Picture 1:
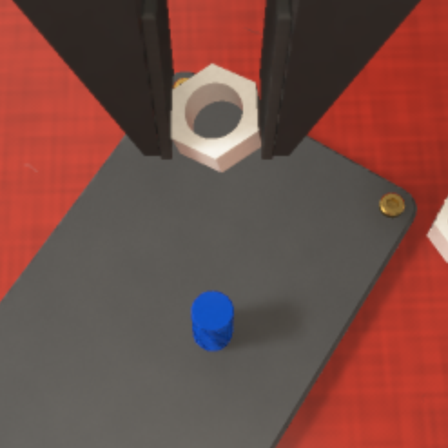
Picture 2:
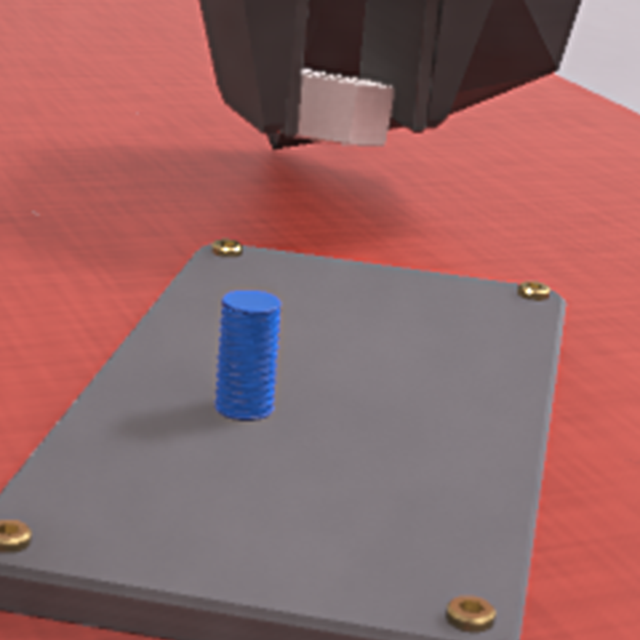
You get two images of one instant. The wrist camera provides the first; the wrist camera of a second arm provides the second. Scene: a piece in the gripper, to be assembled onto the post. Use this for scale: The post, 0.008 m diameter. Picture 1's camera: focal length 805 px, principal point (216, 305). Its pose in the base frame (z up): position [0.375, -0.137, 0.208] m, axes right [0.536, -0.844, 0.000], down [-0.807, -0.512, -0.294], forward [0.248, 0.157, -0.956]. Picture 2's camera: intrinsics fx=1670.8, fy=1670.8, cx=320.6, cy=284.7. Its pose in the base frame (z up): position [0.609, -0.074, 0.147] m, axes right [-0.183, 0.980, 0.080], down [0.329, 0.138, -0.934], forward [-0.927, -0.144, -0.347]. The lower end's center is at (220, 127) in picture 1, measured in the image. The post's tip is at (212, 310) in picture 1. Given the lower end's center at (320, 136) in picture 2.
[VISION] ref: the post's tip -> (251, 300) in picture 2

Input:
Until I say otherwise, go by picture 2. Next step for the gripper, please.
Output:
Swing the piece's top 5° to the left and 11° toward the viewer, pivoting on its lower end. Shift the piece 6.8 mm to the left and 20.2 mm away from the viewer. Then guide it straight on.
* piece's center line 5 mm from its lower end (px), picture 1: (215, 115)
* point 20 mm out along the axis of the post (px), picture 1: (211, 274)
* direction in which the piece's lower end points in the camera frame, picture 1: [0.15, 0.15, 0.98]
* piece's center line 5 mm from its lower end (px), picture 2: (327, 92)
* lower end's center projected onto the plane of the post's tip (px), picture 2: (301, 365)
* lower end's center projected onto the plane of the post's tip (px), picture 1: (219, 202)
